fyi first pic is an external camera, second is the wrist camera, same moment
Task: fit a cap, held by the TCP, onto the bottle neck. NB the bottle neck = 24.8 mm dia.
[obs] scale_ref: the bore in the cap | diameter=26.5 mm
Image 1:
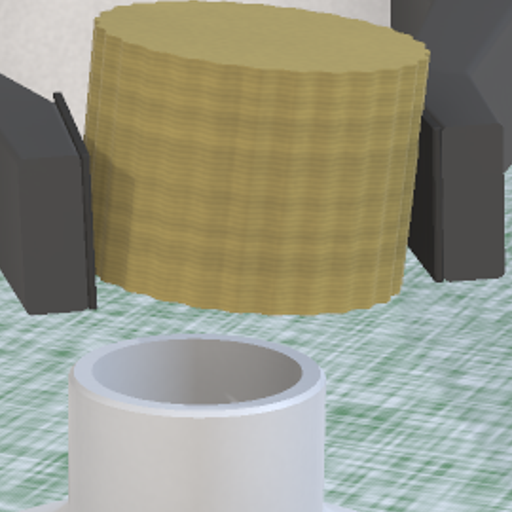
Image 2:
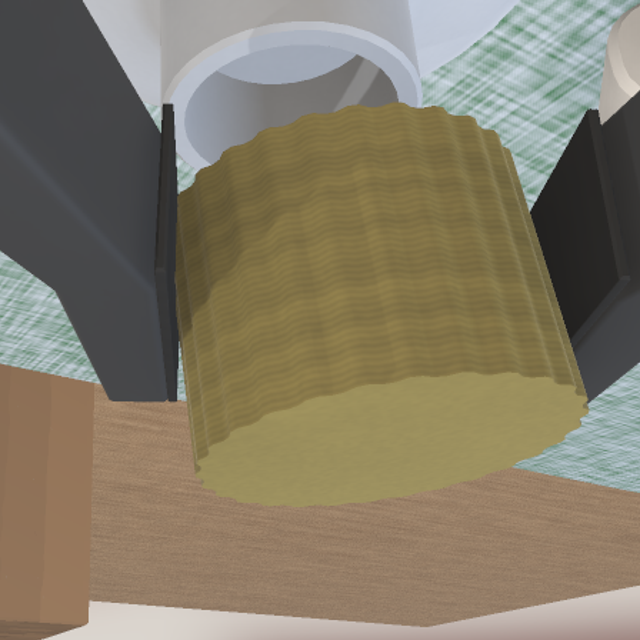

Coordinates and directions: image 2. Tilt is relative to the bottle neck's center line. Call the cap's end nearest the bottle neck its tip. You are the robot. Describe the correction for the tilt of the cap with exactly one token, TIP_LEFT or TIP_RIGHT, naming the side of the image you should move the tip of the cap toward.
TIP_RIGHT
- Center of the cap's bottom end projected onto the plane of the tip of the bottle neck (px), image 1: [236, 371]
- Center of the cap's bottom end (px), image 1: [237, 267]
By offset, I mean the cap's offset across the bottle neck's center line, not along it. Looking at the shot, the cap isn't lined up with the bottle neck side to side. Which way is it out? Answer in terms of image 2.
Right
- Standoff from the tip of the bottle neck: 10 mm
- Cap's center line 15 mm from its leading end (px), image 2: [369, 365]
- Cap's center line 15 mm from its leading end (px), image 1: [253, 113]
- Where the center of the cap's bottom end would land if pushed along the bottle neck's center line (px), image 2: [328, 123]
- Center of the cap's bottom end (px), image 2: [338, 216]
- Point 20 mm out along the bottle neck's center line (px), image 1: [198, 169]
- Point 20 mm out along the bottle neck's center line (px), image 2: [305, 307]
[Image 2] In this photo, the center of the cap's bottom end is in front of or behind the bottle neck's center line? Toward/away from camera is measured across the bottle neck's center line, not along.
Behind
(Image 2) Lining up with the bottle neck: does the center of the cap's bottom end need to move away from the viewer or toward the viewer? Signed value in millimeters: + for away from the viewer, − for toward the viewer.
-1
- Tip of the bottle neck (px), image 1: [196, 370]
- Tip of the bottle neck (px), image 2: [290, 120]
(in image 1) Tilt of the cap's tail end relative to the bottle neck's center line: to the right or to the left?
Right
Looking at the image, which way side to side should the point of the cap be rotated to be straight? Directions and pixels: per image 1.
Right
